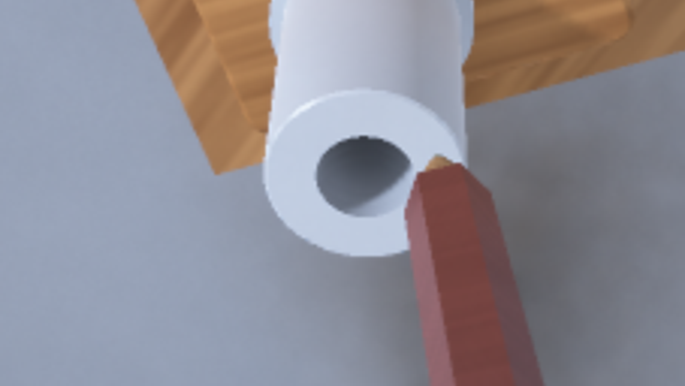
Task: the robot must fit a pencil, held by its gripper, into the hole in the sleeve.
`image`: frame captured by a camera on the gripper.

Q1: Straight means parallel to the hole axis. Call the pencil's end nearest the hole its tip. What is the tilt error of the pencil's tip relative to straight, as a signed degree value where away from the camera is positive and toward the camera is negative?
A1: +12°

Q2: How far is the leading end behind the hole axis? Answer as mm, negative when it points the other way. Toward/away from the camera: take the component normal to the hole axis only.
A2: -6.2

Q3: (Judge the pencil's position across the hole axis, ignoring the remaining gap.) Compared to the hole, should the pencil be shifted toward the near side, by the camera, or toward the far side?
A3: Toward the far side, 6.2 mm.

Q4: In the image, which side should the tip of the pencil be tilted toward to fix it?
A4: Right

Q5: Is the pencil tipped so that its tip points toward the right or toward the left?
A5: Its tip points toward the left.

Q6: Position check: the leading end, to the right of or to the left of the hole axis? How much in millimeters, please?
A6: right, 8.6 mm

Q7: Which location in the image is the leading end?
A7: (437, 157)

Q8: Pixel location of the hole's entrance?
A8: (365, 177)

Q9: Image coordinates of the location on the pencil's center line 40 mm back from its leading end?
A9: (473, 326)

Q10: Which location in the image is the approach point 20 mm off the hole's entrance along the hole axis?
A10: (360, 283)

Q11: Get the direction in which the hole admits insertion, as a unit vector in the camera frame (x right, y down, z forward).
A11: [0.06, -0.47, 0.88]

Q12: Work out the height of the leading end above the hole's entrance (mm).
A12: 4.5 mm

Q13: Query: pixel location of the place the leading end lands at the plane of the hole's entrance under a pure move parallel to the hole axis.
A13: (437, 135)
